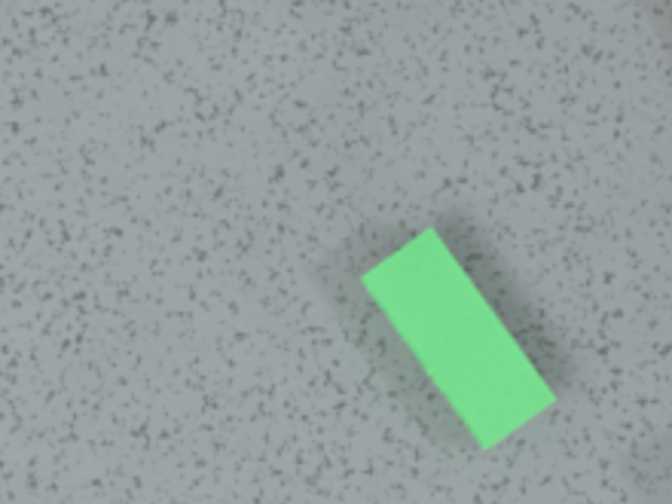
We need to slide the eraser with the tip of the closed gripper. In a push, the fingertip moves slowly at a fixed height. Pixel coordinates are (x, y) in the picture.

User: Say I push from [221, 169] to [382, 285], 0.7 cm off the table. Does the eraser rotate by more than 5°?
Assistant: No
